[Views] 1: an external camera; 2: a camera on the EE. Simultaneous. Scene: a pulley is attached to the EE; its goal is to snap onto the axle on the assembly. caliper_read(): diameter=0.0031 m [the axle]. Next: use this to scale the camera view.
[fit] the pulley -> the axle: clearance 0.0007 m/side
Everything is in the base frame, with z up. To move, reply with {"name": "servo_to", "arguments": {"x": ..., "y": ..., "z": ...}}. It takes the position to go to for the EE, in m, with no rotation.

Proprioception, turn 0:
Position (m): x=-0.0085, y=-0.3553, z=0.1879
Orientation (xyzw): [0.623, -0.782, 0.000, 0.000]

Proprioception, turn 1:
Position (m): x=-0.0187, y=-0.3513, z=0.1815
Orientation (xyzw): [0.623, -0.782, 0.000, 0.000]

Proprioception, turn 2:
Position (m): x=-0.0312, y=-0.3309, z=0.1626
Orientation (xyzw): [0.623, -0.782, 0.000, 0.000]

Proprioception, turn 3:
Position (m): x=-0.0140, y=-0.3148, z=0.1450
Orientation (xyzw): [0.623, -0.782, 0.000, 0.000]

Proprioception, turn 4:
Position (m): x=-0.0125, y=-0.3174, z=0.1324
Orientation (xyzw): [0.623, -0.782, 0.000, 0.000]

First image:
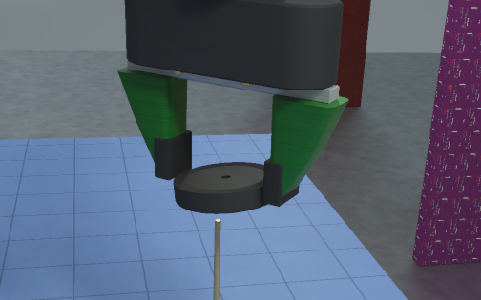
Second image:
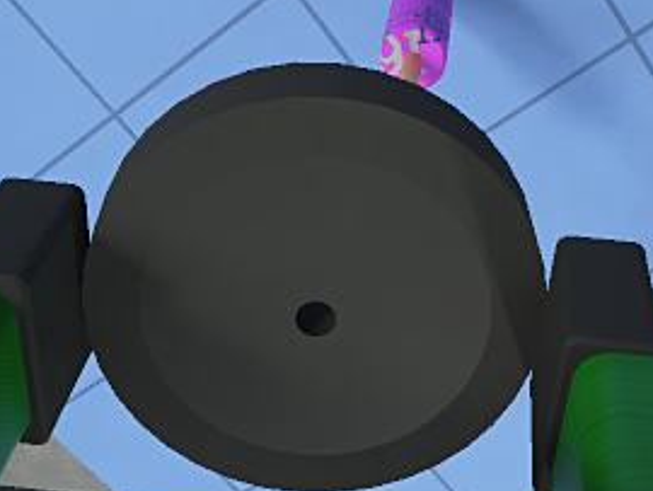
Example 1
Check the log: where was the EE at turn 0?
x=-0.0085, y=-0.3553, z=0.1879
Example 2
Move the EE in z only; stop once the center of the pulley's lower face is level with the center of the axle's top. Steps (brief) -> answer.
Now at x=-0.0125, y=-0.3174, z=0.1324
Move by x=0.0000, y=0.0000, z=-0.0146
x: -0.0125 + 0.0000 = -0.0125
y: -0.3174 + 0.0000 = -0.3174
z: 0.1324 - 0.0146 = 0.1178
Final answer: {"name": "servo_to", "arguments": {"x": -0.0125, "y": -0.3174, "z": 0.1178}}
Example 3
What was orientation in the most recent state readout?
[0.623, -0.782, 0.000, 0.000]
